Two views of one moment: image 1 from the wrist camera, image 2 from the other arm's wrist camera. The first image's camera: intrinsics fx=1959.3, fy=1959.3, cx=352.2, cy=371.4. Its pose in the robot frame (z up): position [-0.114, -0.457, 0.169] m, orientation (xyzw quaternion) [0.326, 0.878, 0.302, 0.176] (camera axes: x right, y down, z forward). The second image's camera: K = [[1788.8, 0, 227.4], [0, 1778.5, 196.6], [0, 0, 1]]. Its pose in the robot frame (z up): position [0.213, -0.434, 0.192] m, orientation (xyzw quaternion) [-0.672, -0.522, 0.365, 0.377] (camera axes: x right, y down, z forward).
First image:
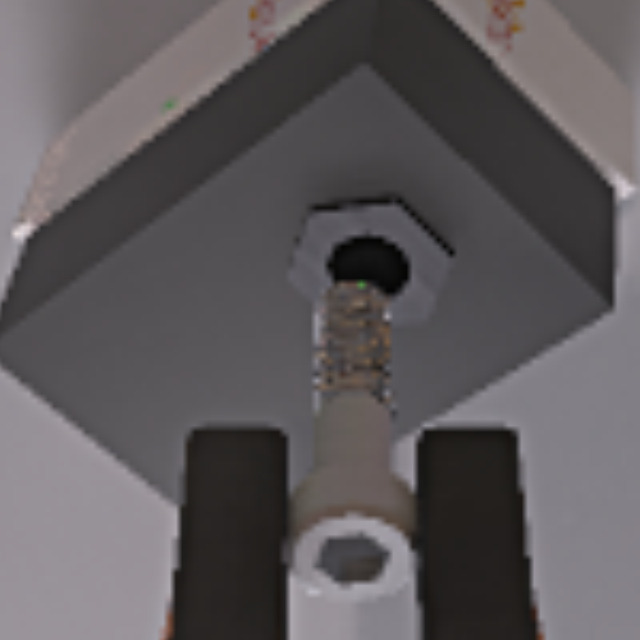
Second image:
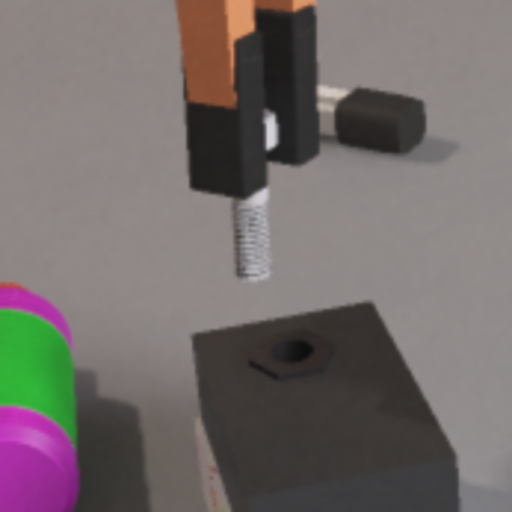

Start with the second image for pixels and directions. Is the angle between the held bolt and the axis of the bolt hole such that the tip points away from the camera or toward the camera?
Toward
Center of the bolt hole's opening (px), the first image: (369, 268)
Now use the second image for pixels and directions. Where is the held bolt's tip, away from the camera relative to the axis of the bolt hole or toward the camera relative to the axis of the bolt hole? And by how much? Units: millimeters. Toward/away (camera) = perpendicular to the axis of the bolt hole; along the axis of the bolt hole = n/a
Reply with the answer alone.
Away, 3.5 mm
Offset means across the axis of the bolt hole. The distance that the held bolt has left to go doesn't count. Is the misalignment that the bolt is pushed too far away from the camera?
Yes
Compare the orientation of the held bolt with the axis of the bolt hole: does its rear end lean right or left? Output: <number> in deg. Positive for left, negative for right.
-3.0
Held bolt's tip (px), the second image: (253, 274)
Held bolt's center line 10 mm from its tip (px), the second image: (250, 217)
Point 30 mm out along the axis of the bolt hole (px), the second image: (276, 189)
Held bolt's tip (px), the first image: (352, 309)
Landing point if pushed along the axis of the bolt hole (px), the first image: (370, 210)
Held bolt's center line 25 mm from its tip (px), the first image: (352, 533)
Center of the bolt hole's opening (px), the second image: (291, 351)
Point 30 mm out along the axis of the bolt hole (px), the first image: (326, 514)
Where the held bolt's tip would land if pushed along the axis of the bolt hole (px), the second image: (260, 343)
